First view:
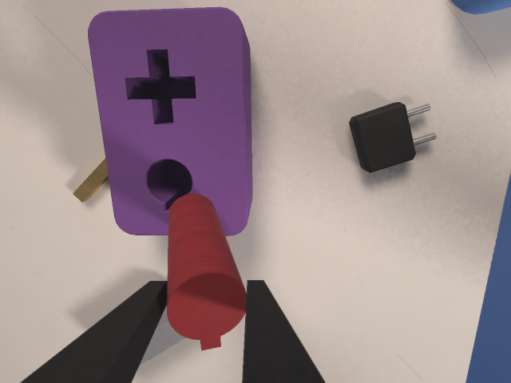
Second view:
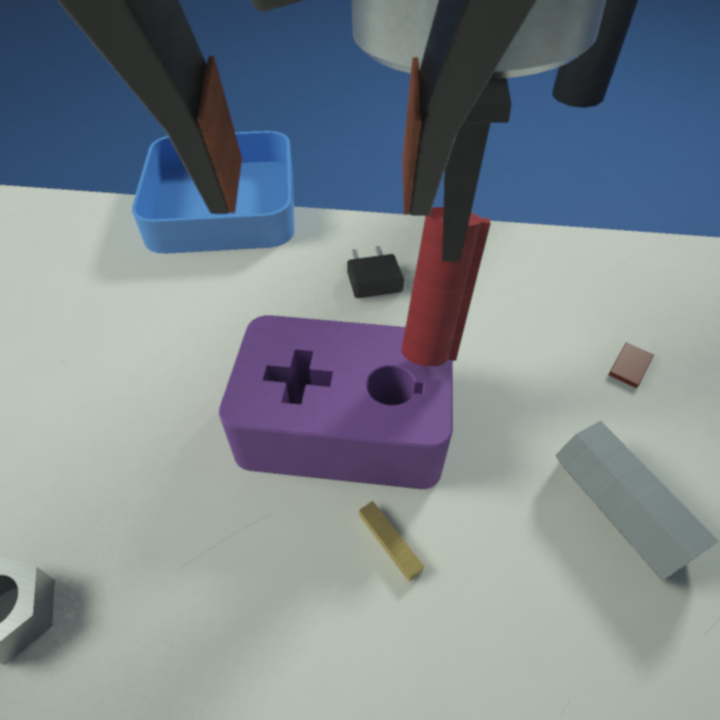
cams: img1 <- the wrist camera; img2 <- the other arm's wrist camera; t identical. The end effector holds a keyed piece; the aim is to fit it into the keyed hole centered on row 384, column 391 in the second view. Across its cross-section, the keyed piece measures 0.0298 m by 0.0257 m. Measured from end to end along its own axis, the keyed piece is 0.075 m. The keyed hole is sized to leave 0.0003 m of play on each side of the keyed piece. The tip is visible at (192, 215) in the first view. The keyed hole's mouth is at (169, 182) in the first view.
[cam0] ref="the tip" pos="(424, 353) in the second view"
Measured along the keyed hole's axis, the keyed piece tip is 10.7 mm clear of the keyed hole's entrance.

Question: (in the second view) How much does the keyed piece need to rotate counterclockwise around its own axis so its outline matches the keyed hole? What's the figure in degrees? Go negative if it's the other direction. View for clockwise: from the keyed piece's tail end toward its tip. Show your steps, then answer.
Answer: Across its tip, its midline runs from (397, 349) to (452, 357)
Matched to the keyed hole, that would run from (397, 349) to (452, 357)
So it's rolled about 0°
Answer: 0
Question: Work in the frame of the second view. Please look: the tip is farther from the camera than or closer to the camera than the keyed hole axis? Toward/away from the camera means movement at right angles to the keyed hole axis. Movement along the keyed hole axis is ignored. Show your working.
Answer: The second view: tip at (424, 353), keyed hole at (391, 384)
The first view: tip at (192, 215), keyed hole at (169, 182)
Let g be the gap along the axis, d the offset away from the second view's camera, and s the offset to the right in the second view
s ≈ 15.7 mm
In the second view it looks 18.4 mm out along the axis: 0.6 g + 0.8 d - 0.04 s = 18.4
In the first view it looks 0.9 mm out along the axis: 0.39 g - 0.75 d + 0.54 s = 0.9
Solving: g = 10.8 mm, d = 15.7 mm
Answer: farther
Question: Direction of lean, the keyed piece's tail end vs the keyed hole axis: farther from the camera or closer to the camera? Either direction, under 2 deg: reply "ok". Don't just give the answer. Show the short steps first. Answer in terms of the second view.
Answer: Tip at (424, 353)
50 mm back along its center line: (442, 266)
If it were straight, that would be at (435, 283)
The difference has a component of 21.5 px farther from the camera
At about 1.39 px/mm, that's 21.5 / 1.39 = 15.5 mm
Its tail end leans asin(15.5 / 50) = 18° that way, so its tip points closer to the camera
Answer: farther
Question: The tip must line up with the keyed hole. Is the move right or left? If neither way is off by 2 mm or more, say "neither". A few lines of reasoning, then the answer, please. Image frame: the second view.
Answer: Tip at (424, 353), keyed hole at (391, 384)
Gap along the axis ≈ 10.7 mm
Pushed straight in, it lands at (422, 365)
Its miss has a component of 29.0 px right
Scale that way ≈ 1.84 px/mm
Offset = 29.0 / 1.84 = 15.8 mm
Answer: left
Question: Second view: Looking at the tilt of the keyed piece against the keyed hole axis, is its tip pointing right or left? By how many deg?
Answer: 3 deg left
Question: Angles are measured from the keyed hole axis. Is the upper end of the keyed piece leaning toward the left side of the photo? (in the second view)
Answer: No
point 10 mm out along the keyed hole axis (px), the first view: (163, 186)
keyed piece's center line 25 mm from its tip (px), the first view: (196, 236)
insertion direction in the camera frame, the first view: [0.06, -0.27, 0.96]
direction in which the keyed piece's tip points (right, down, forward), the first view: [-0.25, -0.32, 0.91]
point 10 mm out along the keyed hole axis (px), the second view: (392, 373)
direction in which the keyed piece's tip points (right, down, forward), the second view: [-0.11, 0.83, 0.54]
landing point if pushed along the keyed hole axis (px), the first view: (197, 209)
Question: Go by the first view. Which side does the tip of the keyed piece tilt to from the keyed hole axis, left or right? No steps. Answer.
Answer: left
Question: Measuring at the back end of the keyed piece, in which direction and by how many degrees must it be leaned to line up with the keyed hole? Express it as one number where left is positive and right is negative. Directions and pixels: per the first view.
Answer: +18°
